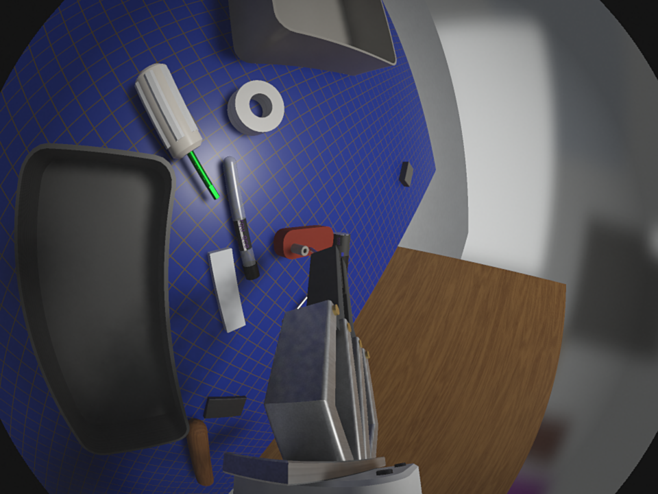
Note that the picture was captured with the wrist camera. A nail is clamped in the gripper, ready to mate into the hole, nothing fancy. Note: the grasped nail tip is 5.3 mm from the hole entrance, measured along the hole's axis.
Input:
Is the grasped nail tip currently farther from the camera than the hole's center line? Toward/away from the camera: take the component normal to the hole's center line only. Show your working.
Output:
Tip at (308, 247), hole at (305, 251)
Gap along the axis ≈ 5.3 mm
Pushed straight in, it lands at (304, 245)
Its miss has a component of 2.5 px closer to the camera
Scale that way ≈ 0.9 px/mm
Offset = 2.5 / 0.9 = 2.8 mm
Answer: No
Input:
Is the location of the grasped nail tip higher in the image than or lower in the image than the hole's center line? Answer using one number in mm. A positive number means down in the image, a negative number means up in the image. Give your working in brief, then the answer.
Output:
Tip at (308, 247), hole at (305, 251)
Gap along the axis ≈ 5.3 mm
Pushed straight in, it lands at (304, 245)
Its miss has a component of 4.6 px up in the image
Scale that way ≈ 1.25 px/mm
Offset = 4.6 / 1.25 = 3.7 mm
Answer: -3.7
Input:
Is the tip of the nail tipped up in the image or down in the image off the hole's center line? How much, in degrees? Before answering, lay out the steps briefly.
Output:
Tip at (308, 247)
10 mm back along its center line: (314, 251)
If it were straight, that would be at (317, 249)
The difference has a component of 3.0 px down in the image
At about 1.34 px/mm, that's 3.0 / 1.34 = 2.2 mm
Its back end leans asin(2.2 / 10) = 13° that way, so its tip points up in the image
Answer: Up, 13 deg
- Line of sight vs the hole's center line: 44 deg
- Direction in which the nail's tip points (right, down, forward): [-0.56, -0.38, 0.74]
